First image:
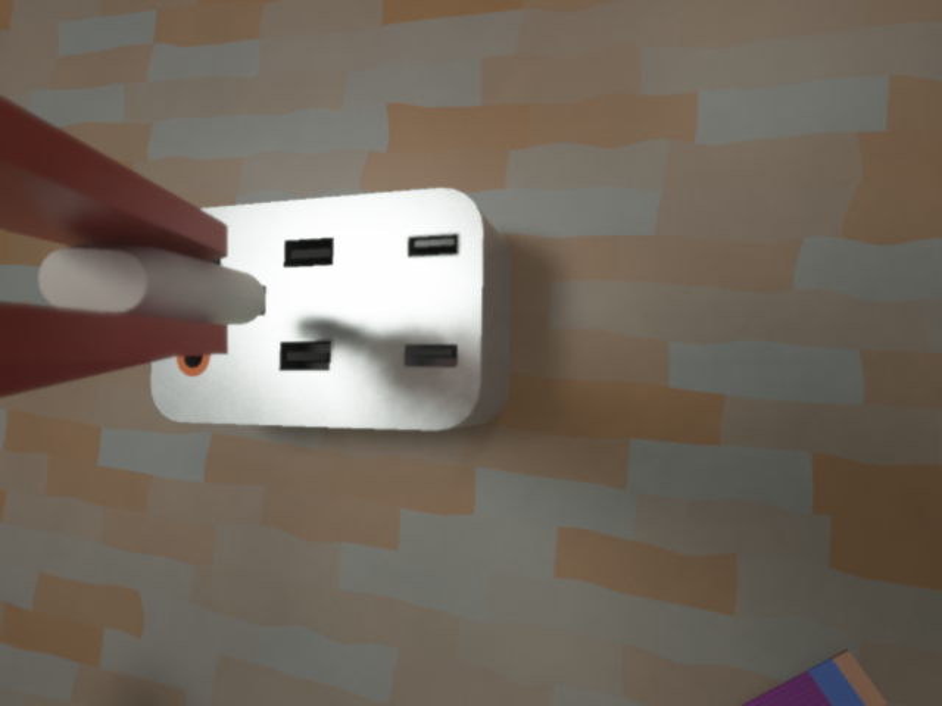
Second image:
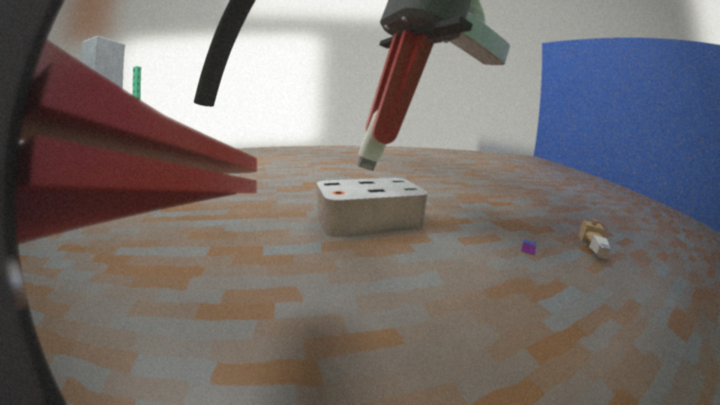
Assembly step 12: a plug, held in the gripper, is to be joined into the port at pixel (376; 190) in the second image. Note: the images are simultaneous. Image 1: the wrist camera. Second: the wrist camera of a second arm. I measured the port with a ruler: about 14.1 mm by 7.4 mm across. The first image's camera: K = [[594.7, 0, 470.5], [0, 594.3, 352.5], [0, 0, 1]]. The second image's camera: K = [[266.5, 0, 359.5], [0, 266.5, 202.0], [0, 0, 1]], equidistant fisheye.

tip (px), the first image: (235, 299)
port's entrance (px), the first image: (304, 356)
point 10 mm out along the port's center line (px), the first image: (280, 352)
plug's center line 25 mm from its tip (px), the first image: (181, 292)
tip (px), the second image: (365, 167)
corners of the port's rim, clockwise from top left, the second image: (367, 189), (382, 189), (386, 191), (370, 192)
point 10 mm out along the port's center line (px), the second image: (377, 179)
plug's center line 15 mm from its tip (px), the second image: (371, 151)
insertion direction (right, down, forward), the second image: [-0.04, 0.94, 0.34]
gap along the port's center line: 17 mm
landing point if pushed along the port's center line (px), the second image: (364, 187)
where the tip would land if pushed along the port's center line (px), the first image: (280, 310)
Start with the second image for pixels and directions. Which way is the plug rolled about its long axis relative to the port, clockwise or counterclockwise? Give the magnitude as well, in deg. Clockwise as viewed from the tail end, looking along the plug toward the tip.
3° clockwise
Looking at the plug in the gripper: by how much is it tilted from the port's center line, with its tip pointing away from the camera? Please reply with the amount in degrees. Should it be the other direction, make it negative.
0
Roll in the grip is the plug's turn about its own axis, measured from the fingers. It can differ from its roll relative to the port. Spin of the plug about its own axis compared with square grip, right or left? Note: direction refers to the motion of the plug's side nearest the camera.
left
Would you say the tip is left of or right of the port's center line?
left
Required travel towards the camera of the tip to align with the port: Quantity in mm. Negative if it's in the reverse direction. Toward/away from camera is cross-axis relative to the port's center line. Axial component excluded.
8
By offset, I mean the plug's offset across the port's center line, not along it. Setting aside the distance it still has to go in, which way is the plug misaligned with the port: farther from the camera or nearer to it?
Farther
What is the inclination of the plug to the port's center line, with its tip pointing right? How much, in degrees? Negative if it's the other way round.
-18
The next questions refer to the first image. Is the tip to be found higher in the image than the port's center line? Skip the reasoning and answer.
yes
